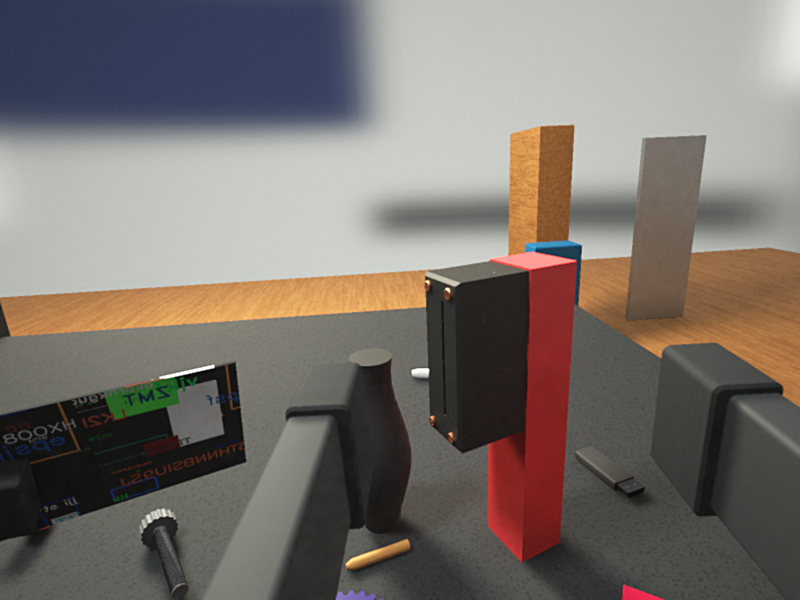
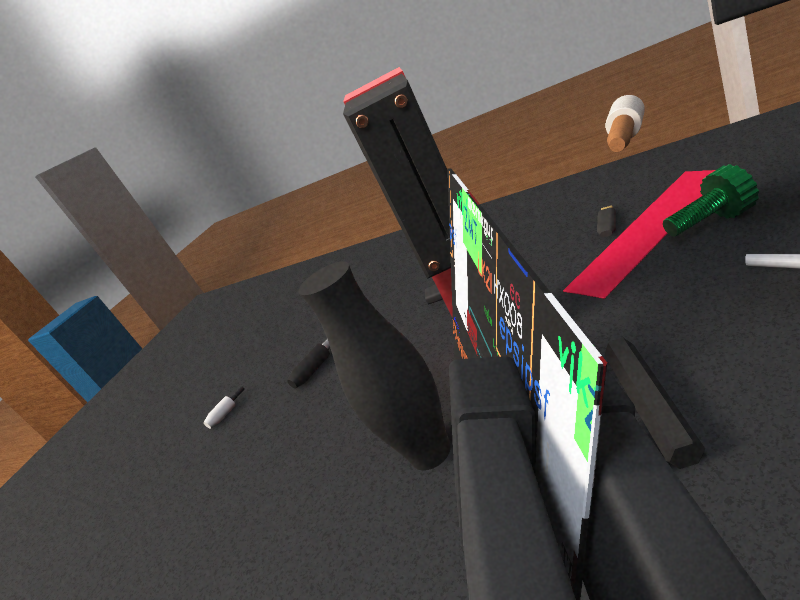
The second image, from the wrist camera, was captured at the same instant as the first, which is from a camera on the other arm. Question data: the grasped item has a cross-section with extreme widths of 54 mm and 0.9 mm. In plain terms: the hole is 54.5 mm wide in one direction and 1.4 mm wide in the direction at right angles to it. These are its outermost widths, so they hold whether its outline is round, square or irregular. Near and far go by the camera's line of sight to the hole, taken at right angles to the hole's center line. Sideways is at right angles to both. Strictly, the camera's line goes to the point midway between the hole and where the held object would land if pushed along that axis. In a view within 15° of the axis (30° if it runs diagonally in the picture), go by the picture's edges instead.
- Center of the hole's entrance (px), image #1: (443, 360)
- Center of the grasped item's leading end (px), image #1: (241, 416)
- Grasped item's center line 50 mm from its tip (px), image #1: (75, 462)
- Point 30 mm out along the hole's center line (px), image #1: (381, 376)
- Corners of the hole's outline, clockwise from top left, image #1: (441, 303), (442, 303), (445, 414), (443, 412)
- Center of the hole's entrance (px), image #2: (421, 183)
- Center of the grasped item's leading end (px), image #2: (452, 271)
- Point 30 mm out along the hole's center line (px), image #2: (429, 204)
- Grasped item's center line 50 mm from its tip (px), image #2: (501, 380)
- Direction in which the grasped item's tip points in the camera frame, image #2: [-0.09, -0.43, 0.90]
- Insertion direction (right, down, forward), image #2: [-0.06, -0.44, 0.90]
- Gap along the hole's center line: 86 mm
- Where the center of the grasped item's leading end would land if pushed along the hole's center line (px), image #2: (421, 186)
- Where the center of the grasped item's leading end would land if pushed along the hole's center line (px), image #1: (443, 362)

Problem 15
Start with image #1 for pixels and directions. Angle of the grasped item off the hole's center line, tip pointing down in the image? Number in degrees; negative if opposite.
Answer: -0.8

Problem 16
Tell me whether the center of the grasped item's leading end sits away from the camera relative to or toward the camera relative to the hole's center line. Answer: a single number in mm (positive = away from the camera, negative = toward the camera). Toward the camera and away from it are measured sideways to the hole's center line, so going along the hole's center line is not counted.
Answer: 1

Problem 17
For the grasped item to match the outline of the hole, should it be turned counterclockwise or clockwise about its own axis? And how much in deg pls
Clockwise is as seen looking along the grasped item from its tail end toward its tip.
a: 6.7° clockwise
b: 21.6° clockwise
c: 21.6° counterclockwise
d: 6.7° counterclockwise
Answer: c

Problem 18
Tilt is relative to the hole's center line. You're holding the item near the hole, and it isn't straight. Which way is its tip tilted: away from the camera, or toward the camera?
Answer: away
